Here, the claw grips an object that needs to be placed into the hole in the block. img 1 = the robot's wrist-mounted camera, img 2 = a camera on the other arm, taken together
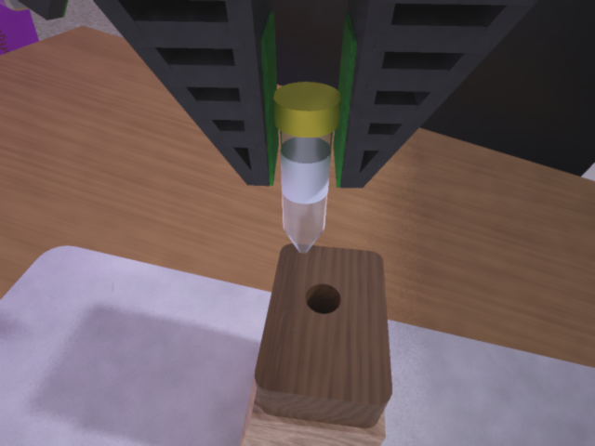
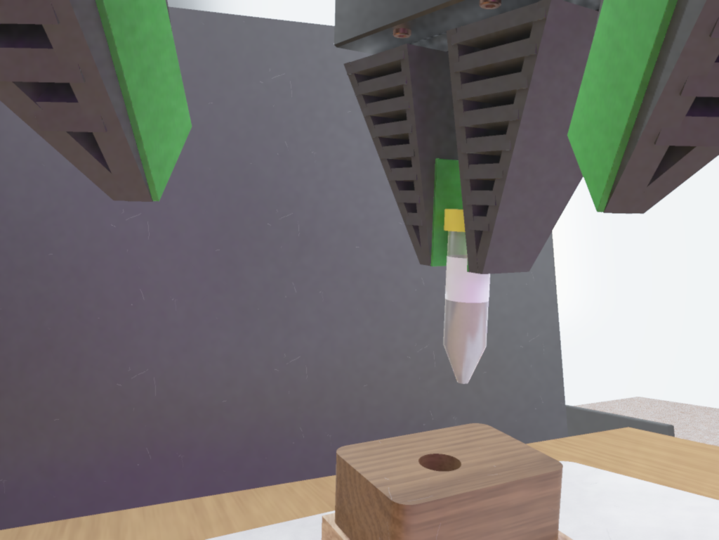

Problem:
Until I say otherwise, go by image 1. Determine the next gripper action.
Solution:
Shift the object 7.7 mm right and 0.8 mm to the far side. Then push it straight in.
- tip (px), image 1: (303, 249)
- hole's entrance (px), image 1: (323, 298)
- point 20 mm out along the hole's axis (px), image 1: (326, 263)
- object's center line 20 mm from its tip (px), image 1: (304, 200)
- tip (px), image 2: (462, 382)
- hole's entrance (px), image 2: (439, 462)
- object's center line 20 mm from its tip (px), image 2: (466, 312)
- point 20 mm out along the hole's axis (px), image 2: (442, 397)
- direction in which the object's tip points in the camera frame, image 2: [-0.03, 0.99, 0.11]
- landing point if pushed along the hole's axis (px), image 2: (458, 471)
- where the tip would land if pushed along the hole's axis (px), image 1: (301, 298)
